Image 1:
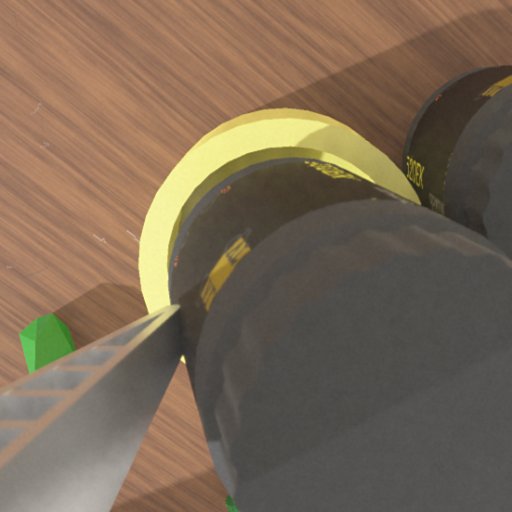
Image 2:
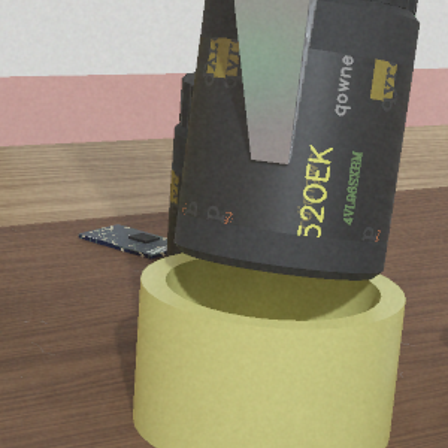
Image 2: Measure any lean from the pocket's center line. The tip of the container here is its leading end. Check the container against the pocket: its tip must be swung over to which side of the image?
Right

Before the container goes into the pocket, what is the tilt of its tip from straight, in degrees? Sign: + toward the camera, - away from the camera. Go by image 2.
+11°
